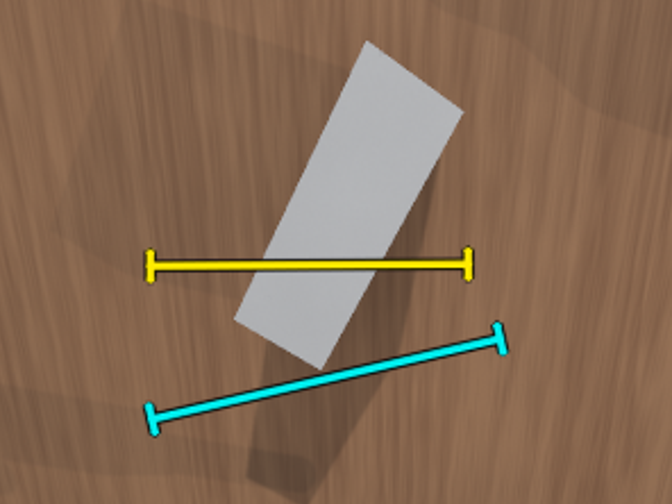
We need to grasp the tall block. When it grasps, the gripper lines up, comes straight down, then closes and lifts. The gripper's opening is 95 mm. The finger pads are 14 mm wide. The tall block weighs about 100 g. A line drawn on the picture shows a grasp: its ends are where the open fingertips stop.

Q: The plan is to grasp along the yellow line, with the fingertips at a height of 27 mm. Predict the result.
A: It's held firmly, and lifts cleanly.
